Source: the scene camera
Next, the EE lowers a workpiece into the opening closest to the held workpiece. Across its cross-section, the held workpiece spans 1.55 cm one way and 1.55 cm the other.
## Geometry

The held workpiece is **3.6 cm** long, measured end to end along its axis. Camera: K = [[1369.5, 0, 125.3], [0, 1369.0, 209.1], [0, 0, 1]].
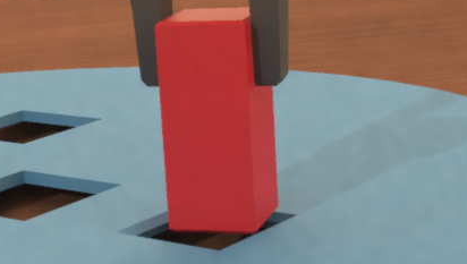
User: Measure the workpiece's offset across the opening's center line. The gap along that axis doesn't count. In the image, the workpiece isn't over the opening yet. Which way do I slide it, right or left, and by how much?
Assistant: Left, 3.3 mm
